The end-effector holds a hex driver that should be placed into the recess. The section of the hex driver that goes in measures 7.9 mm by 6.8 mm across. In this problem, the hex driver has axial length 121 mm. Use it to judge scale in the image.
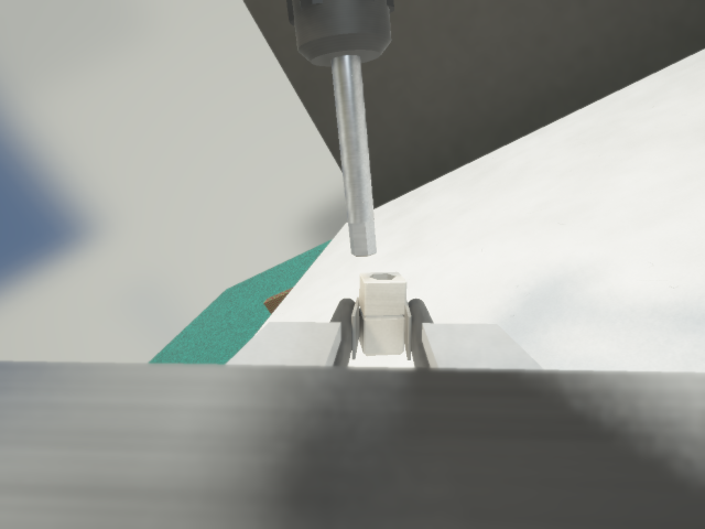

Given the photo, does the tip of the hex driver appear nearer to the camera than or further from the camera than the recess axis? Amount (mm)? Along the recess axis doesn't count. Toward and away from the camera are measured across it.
nearer, 2 mm
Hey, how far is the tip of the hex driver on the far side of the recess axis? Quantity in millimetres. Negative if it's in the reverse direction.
-2
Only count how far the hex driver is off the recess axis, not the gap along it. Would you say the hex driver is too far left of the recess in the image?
Yes
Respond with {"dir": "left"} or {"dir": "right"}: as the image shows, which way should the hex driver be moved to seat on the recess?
{"dir": "right"}
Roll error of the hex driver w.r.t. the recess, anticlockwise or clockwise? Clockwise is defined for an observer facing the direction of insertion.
clockwise
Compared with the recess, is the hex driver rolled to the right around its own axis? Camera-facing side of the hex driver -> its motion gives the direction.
no
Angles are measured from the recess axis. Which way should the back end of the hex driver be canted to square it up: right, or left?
It should be canted right.
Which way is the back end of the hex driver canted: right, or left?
It's canted left.
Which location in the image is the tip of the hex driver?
[364, 254]
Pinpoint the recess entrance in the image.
[382, 276]
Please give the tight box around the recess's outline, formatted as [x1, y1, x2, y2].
[369, 273, 395, 279]
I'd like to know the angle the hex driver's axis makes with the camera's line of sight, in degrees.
77°
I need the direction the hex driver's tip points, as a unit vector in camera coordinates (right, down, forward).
[0.10, 0.96, 0.27]
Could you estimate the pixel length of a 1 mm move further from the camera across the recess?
0.8
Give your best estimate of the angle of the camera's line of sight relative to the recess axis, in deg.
75°
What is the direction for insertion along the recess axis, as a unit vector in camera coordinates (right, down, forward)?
[-0.01, 0.97, 0.26]
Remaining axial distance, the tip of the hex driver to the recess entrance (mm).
7 mm
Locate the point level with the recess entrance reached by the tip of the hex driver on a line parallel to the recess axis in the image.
[363, 278]
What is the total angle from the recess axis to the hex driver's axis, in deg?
6°
